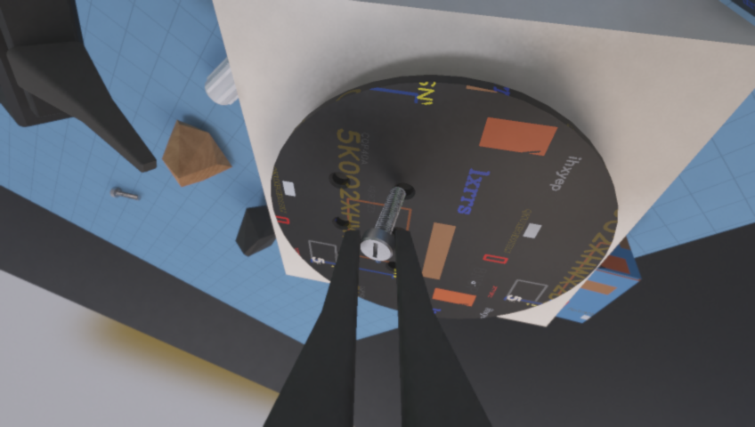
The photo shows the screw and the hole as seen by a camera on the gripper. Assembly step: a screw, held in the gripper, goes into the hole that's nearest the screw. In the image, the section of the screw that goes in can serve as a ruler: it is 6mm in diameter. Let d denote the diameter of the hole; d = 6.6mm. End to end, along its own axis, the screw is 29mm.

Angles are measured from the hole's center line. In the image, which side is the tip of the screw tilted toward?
Right
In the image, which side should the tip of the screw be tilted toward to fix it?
Left
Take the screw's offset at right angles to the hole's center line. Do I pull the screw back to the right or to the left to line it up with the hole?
right
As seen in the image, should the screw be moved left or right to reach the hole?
Right
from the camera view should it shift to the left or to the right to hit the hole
to the right
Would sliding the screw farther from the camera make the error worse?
No
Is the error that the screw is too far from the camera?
No
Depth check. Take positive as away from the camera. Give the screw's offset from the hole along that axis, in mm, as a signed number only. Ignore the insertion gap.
-2.7
